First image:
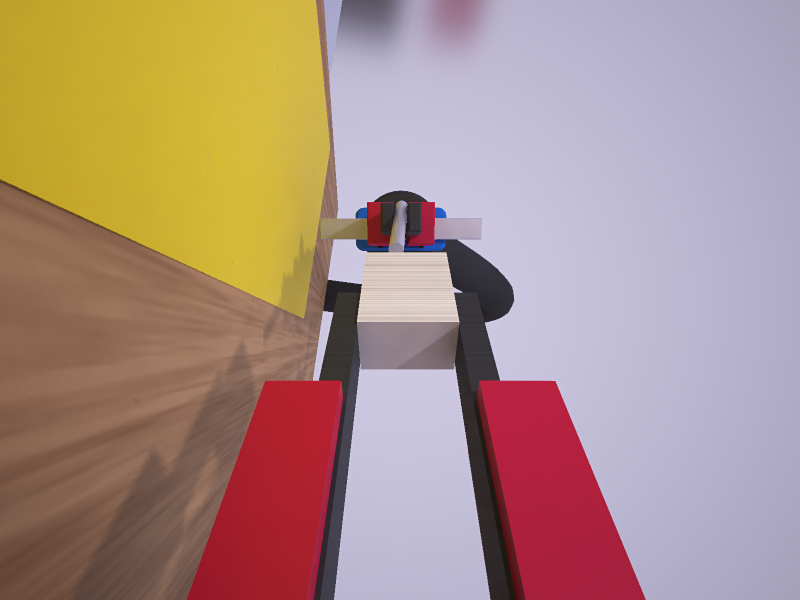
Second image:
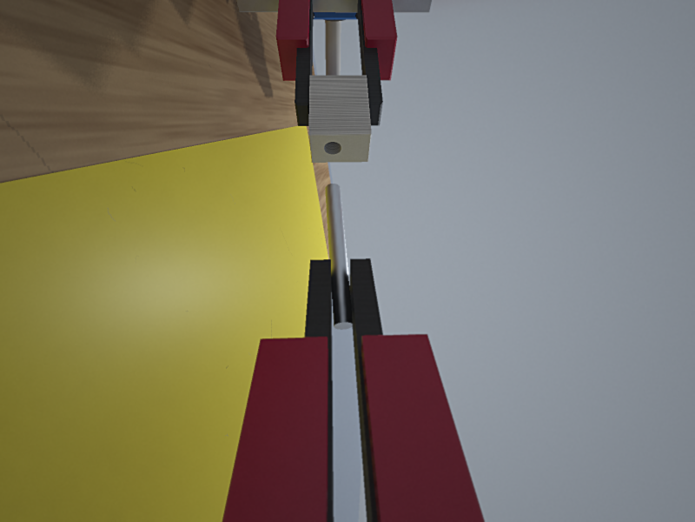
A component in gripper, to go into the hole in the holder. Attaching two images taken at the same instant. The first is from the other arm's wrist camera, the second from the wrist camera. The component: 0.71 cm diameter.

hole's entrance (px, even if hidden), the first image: (396, 275)
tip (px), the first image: (396, 249)
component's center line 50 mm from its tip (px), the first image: (400, 215)
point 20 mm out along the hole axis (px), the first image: (396, 251)
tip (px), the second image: (332, 188)
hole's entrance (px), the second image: (332, 148)
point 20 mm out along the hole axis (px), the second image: (333, 180)
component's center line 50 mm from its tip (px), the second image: (340, 284)
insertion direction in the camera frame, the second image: [-0.03, -0.90, 0.42]
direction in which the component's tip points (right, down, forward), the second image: [-0.08, -0.85, 0.52]
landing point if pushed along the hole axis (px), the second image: (331, 142)
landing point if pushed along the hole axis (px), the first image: (395, 283)

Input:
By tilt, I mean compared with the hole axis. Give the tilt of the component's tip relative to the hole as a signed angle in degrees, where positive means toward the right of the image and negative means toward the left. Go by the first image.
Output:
-3°

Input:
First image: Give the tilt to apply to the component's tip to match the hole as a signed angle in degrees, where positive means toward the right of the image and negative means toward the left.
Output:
+3°

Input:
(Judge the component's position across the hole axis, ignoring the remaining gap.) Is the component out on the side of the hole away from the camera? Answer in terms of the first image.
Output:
Yes

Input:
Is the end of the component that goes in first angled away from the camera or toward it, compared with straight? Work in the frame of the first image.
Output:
toward

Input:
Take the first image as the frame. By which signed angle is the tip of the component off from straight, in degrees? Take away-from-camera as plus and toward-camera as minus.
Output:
-6°

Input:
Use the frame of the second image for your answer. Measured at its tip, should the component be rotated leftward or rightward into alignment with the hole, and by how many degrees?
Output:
Rightward, 2°

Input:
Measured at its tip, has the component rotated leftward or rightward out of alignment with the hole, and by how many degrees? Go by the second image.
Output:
Leftward, 2°
